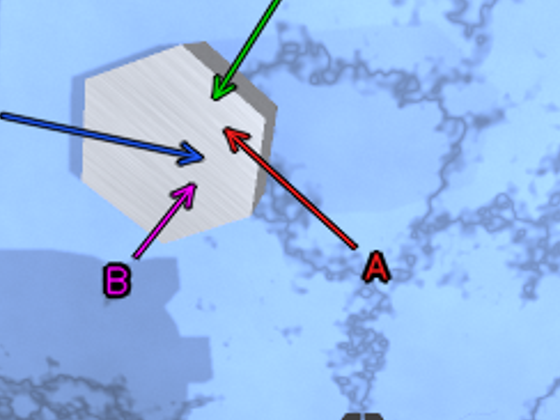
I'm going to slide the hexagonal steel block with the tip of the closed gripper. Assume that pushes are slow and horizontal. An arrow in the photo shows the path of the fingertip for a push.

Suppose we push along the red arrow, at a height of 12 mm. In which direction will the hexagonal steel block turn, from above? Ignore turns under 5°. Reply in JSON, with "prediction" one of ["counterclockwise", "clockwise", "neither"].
{"prediction": "counterclockwise"}
